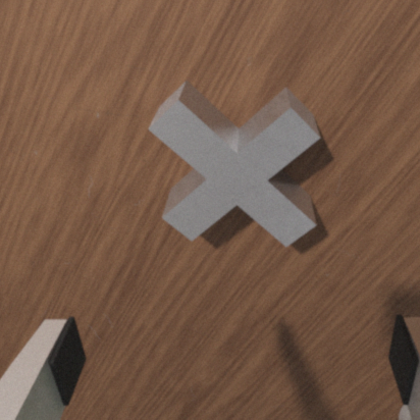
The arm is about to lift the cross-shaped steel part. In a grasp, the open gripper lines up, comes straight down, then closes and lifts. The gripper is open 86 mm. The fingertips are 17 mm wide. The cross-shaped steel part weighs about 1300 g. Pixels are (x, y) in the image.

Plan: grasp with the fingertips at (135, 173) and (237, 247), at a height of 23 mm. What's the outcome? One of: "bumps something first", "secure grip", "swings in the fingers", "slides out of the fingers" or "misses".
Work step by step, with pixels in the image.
Way in: clear.
The fingers overlap it by 11 mm from their tips.
Width at the pads: 25 mm
Once gripped, the pads press on it head-on.
Weight: about 1300 g
Center of mass: (237, 165), 46 mm horizontally from the middle of where it's gripped
That's more twist than the pads can resist.
Answer: swings in the fingers
